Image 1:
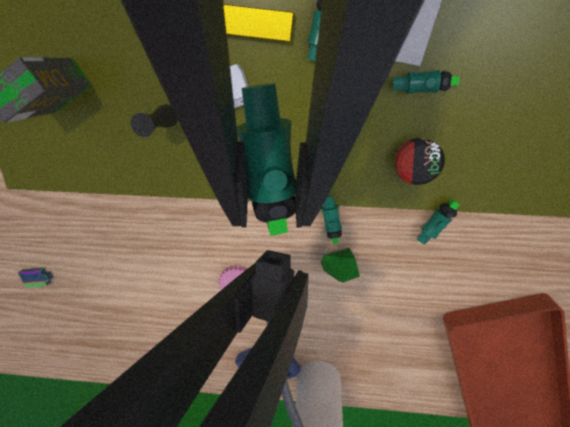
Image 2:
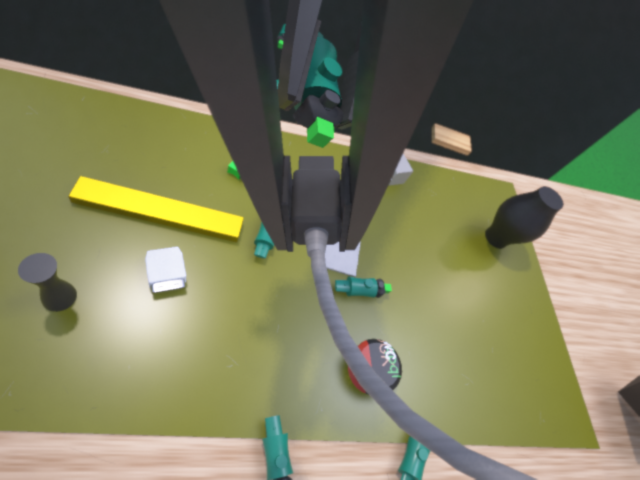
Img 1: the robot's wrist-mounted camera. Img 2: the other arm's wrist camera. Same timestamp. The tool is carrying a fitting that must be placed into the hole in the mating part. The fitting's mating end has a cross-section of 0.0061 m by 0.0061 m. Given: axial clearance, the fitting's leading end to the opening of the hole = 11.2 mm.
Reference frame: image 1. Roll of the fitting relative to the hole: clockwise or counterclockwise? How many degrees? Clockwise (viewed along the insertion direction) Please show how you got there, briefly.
Across its tip, its midline runs from (268, 231) to (286, 228)
Matched to the hole, that would run from (269, 228) to (285, 231)
So it's rolled about 34° counterclockwise
=> 34° counterclockwise

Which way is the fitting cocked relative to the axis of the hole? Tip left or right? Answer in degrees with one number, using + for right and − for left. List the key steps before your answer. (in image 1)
Tip at (277, 230)
30 mm back along its center line: (266, 147)
If it were straight, that would be at (278, 143)
The difference has a component of 12.0 px left
At about 3.24 px/mm, that's 12.0 / 3.24 = 3.7 mm
Its back end leans asin(3.7 / 30) = 7° that way, so its tip points right
=> 7

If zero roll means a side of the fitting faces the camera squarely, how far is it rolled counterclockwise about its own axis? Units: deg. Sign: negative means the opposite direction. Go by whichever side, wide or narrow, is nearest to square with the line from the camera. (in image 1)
7

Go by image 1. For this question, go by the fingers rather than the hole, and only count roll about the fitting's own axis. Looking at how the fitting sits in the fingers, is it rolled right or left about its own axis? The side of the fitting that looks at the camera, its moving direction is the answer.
Right

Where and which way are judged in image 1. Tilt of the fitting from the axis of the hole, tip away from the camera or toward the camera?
Away

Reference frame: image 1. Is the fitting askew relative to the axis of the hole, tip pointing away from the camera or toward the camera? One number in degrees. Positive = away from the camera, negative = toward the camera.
8

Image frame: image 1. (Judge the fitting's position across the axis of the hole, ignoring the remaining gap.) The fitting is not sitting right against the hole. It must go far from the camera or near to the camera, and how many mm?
Far from the camera, by 0.6 mm.
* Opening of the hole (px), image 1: (273, 257)
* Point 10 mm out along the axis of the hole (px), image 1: (273, 232)
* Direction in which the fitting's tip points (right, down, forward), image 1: [0.10, 0.87, 0.47]
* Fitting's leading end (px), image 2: (320, 140)
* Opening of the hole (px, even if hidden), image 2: (316, 167)
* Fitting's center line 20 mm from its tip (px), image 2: (316, 91)
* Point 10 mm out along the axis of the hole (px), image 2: (316, 143)
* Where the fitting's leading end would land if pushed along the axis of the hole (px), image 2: (321, 166)
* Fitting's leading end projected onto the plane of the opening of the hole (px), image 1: (277, 258)

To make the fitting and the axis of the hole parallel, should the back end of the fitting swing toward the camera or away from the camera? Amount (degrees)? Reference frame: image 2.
10° away

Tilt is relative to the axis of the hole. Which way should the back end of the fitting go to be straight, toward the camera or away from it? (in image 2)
Away from the camera, by 10°.

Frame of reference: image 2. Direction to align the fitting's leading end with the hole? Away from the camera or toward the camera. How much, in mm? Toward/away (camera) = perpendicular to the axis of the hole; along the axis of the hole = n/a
0.1 mm away
